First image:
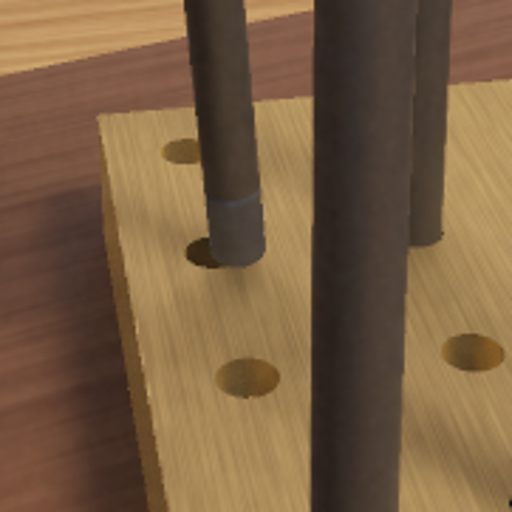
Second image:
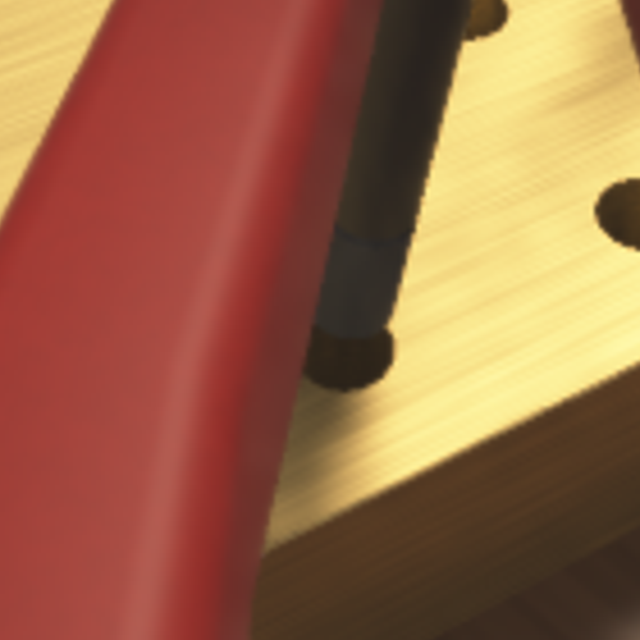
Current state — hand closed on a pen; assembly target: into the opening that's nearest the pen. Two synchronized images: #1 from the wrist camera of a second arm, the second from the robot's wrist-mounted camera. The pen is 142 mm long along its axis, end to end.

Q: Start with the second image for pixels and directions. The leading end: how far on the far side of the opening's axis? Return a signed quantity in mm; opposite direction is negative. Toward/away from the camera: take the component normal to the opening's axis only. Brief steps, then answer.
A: The second image: leading end at [346, 306], opening at [345, 349]
The first image: leading end at [238, 253], opening at [213, 252]
Let g be the gap along the axis, d the offset away from the second image's camera, and s the offset to the right in the second image
s ≈ 0.0 mm
In the second image it looks 3.7 mm out along the axis: 0.63 g + 0.78 d = 3.7
In the first image it looks -0.3 mm out along the axis: 0.84 g - 0.2 d - 0.5 s = -0.3
Solving: g = 0.6 mm, d = 4.2 mm
=> 4.2

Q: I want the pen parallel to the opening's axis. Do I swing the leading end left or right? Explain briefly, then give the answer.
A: Leading end at [346, 306]
30 mm back along its center line: [402, 74]
If it were straight, that would be at [350, 67]
The difference has a component of 51.6 px right
At about 11.65 px/mm, that's 51.6 / 11.65 = 4.4 mm
Its top leans asin(4.4 / 30) = 8° that way, so its leading end points left
=> Right
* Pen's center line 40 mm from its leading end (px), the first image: [218, 44]
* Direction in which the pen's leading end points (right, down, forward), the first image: [0.07, 0.85, 0.53]
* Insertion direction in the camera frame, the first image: [0.00, 0.91, 0.41]
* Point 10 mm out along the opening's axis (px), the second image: [346, 273]
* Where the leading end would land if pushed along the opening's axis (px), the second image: [346, 311]
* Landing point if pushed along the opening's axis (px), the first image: [238, 257]
